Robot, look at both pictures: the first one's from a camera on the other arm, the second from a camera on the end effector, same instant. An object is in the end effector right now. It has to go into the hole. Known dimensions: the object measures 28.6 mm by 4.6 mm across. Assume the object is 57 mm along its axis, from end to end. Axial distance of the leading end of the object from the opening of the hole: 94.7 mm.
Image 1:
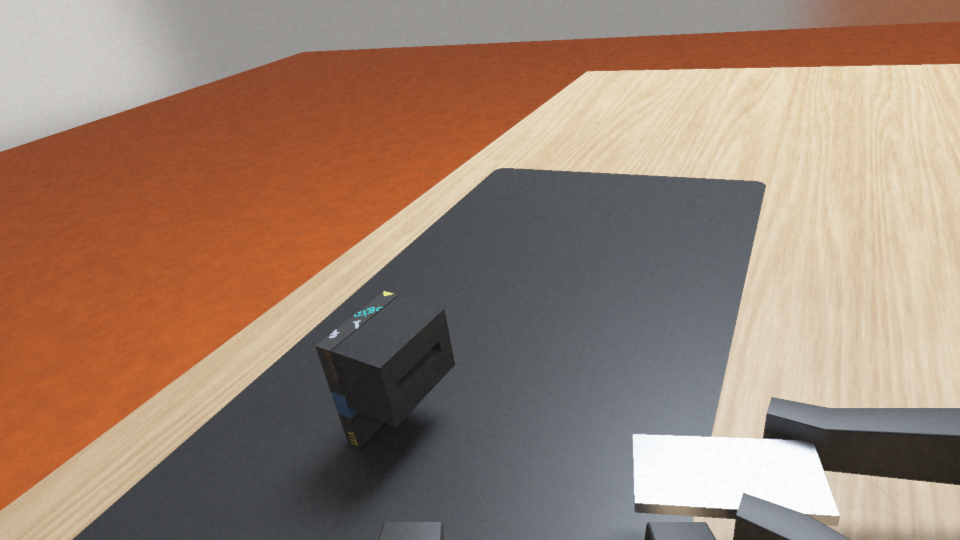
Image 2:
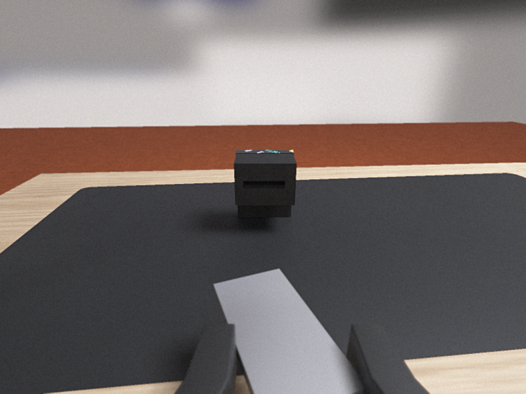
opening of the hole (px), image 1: (419, 366)
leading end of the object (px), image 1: (633, 471)
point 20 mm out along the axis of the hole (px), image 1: (458, 379)
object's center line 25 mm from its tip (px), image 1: (713, 475)
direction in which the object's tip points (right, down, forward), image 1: [-0.97, 0.03, 0.24]
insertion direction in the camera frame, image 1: [-0.84, -0.17, 0.52]
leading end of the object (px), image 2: (247, 280)
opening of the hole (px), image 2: (263, 184)
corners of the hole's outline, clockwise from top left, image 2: (242, 180), (285, 180), (285, 188), (242, 188)
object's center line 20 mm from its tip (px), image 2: (265, 313)
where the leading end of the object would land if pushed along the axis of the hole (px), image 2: (252, 194)
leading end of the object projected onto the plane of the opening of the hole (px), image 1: (411, 391)
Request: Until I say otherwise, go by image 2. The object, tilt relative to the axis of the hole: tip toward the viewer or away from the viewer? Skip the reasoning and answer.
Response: away
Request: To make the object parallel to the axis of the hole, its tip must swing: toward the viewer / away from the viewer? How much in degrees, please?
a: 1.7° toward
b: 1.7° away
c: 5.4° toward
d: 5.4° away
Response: a
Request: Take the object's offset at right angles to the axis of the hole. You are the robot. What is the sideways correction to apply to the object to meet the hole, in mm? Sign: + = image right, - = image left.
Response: +7.7 mm
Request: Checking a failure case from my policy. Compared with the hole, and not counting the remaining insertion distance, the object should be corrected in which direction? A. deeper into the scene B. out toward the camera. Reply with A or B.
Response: B
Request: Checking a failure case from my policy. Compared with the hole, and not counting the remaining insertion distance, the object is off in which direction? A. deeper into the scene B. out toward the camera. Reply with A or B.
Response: A
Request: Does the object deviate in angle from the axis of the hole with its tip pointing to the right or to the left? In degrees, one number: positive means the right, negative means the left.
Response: -21.0
